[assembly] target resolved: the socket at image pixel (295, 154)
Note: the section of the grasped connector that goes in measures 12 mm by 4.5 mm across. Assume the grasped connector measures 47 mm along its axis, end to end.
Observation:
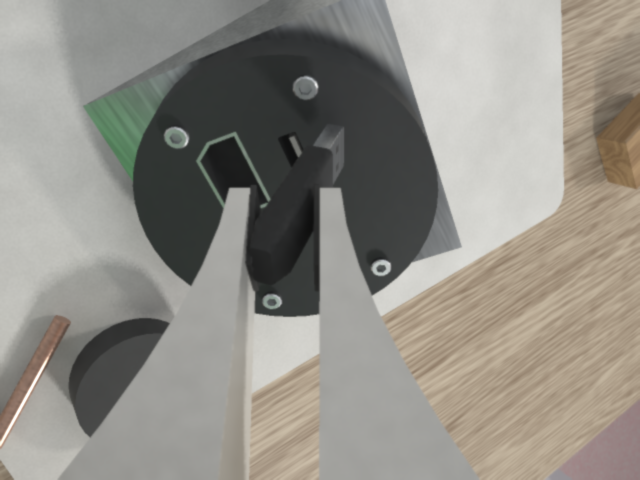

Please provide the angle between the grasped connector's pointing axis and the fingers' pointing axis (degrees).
28°
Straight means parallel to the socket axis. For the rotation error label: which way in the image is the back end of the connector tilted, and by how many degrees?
Left, 20°
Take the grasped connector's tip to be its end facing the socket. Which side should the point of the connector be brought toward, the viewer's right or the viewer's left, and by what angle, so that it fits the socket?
The viewer's left, 20°
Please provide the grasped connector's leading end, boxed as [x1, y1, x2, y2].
[327, 123, 344, 165]
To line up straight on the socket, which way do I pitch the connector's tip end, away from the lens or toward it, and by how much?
Away from the lens, 7°
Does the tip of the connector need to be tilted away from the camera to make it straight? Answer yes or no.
yes
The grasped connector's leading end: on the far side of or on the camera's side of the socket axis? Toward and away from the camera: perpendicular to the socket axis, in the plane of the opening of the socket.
camera's side
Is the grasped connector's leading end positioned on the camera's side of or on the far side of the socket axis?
camera's side
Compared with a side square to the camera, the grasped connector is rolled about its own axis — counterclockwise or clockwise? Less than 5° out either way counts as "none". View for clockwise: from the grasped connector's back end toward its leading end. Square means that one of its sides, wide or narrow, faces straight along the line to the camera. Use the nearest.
counterclockwise
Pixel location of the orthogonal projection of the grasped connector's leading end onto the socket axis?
[294, 165]
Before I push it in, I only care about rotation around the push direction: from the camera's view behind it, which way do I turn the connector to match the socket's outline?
Counterclockwise
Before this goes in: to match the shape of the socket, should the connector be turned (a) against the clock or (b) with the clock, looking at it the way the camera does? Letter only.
a
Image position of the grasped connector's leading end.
[335, 145]
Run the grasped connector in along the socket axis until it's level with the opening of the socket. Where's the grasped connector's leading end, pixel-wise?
[335, 134]
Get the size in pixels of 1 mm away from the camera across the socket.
3.3
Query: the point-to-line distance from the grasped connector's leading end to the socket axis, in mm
12.1 mm
